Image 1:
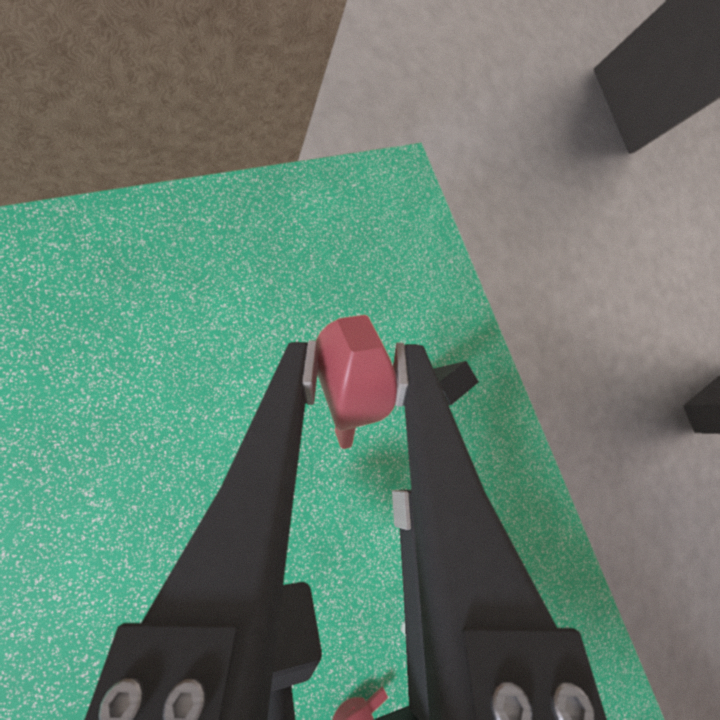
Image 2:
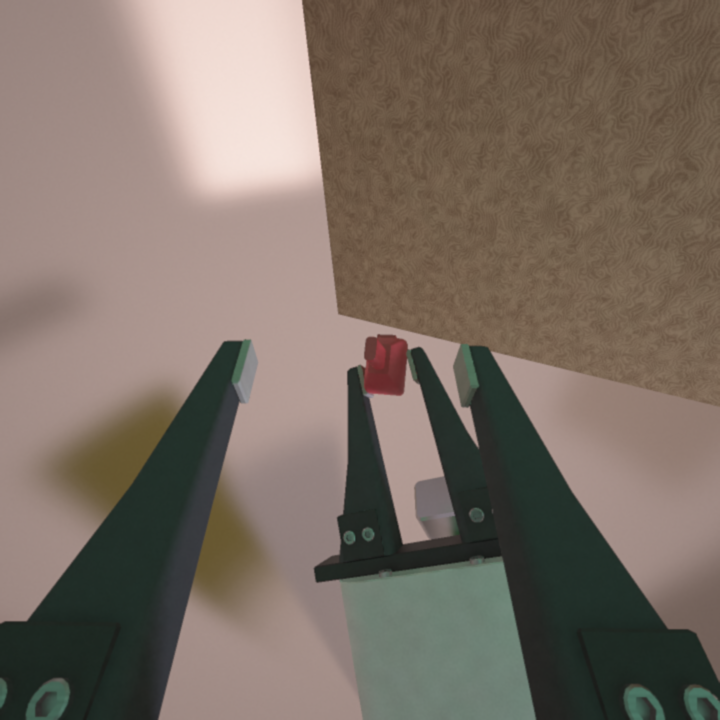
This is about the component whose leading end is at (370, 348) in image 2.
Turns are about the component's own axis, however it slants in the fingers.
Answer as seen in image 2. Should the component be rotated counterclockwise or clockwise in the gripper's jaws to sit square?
counterclockwise

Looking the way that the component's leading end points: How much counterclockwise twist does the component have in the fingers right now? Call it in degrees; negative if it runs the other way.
19.8

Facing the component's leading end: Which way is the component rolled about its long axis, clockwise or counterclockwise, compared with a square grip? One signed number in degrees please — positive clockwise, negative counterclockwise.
19.8

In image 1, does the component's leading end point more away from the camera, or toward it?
away
